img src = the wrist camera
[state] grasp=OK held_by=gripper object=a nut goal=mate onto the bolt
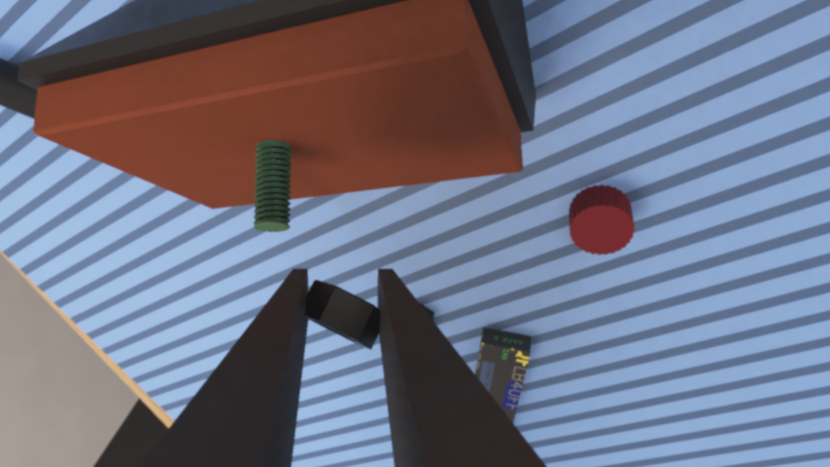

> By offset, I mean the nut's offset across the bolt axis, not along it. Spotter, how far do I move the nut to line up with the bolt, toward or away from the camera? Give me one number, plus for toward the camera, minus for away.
-18 mm
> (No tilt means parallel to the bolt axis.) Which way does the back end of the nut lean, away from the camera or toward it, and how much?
Away from the camera, 3 degrees.
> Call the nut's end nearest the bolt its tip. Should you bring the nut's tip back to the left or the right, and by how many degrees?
The left, 26°
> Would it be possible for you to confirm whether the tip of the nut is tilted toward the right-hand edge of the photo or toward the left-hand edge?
It is tilted toward the right-hand edge.
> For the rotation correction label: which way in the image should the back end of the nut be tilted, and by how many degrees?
Right, 26°
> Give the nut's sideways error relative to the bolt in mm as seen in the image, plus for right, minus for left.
+16 mm
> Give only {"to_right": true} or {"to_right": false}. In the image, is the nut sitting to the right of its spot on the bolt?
{"to_right": true}
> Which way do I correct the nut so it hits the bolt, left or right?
left
